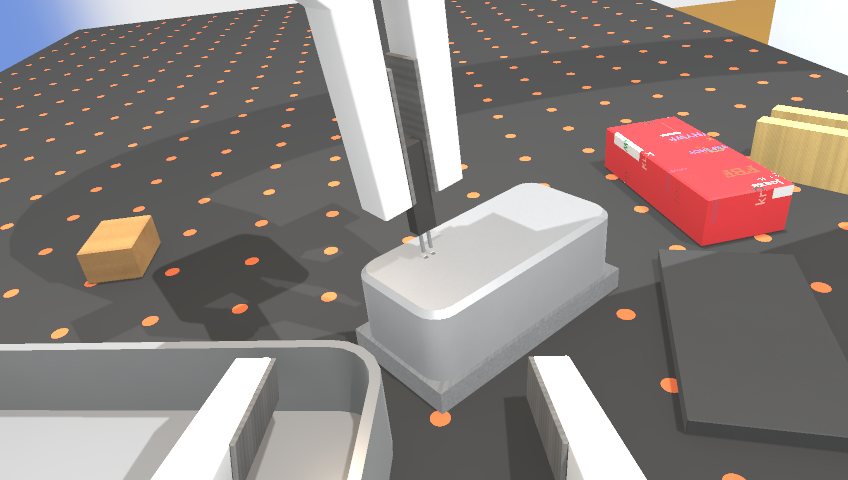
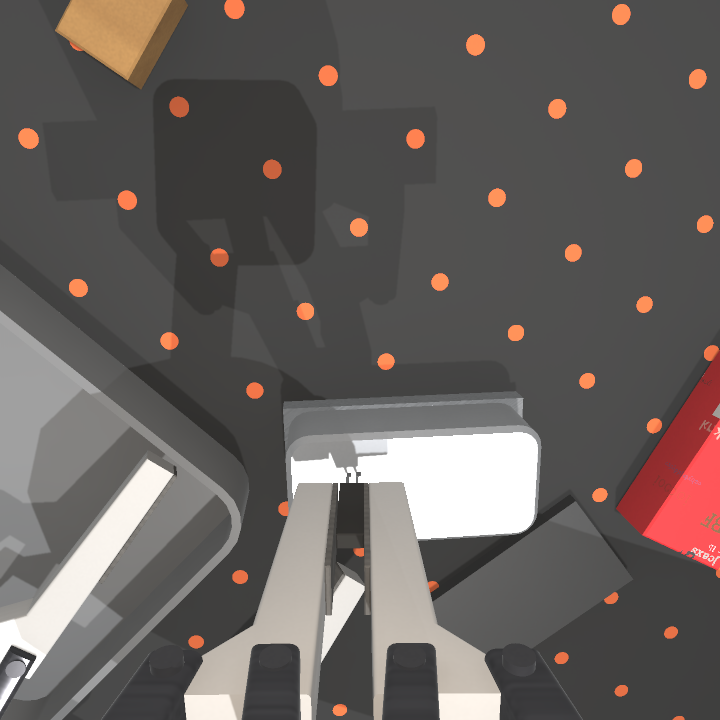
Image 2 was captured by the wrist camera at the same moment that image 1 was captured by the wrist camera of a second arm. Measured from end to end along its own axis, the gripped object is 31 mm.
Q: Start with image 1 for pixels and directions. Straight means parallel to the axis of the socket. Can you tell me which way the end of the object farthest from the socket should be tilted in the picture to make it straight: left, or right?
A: Right
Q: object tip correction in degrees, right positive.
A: -4
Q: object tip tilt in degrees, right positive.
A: 4
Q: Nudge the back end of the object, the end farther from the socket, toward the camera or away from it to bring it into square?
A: Away from it
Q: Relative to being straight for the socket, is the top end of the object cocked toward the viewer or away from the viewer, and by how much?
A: Toward the viewer, 3°
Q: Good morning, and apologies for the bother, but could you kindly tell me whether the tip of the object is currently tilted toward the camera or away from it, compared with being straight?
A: Away
